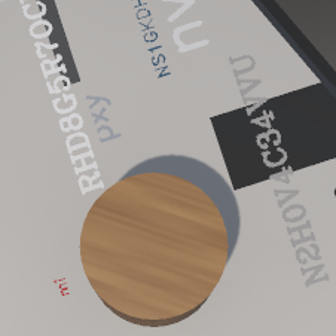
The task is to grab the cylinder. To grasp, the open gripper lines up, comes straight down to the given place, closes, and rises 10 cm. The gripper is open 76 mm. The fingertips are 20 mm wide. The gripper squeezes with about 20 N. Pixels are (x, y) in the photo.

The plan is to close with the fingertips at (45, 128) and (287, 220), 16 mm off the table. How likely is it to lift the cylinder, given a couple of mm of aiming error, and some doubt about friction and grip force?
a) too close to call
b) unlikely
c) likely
b
